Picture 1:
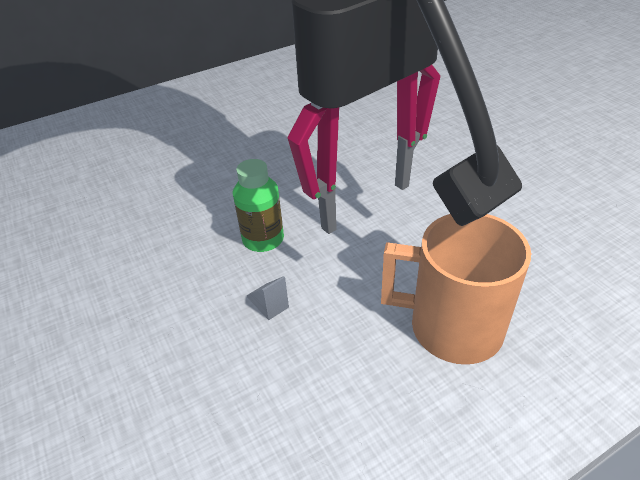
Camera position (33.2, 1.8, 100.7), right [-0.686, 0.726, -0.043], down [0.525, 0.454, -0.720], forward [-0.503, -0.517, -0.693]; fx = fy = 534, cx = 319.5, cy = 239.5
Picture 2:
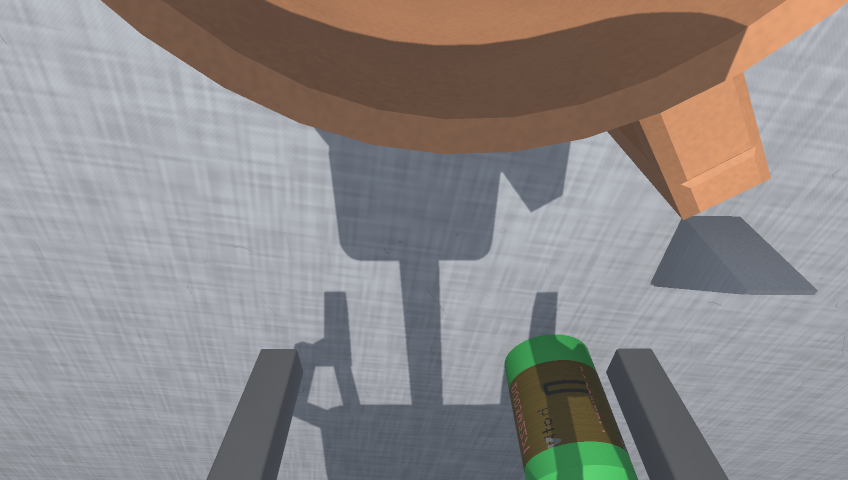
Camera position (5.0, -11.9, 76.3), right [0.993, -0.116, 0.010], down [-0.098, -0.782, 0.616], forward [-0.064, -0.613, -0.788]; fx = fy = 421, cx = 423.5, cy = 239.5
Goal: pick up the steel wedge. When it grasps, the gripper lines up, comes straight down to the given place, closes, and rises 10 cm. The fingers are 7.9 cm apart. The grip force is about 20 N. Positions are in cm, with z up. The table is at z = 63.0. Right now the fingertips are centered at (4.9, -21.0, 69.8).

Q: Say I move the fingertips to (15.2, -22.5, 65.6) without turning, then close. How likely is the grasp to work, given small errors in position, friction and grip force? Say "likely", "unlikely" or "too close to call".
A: likely

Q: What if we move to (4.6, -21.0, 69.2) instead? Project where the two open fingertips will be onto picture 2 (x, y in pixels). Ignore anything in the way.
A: (295, 344) and (593, 344)

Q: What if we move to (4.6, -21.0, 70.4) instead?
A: (284, 384) and (610, 383)
